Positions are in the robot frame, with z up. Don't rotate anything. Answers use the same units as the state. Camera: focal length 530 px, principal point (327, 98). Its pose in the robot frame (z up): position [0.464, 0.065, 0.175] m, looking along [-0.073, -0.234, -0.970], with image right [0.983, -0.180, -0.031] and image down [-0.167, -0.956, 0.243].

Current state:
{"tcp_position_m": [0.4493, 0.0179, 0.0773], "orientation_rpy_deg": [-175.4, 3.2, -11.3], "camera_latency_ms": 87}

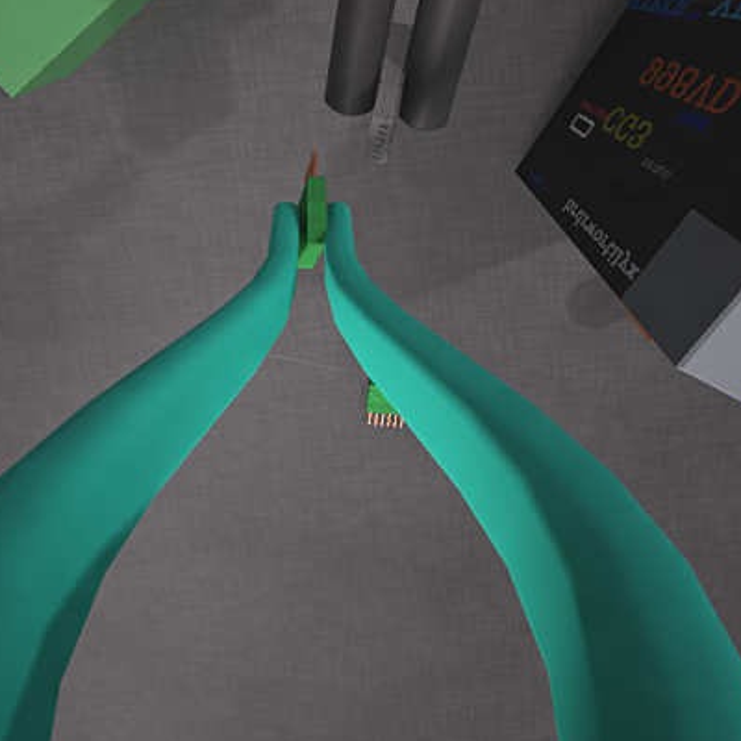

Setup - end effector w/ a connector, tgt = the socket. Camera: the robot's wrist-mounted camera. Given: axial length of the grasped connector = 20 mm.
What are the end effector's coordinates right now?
[0.4493, 0.0179, 0.0773]
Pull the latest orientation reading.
[-175.4, 3.2, -11.3]
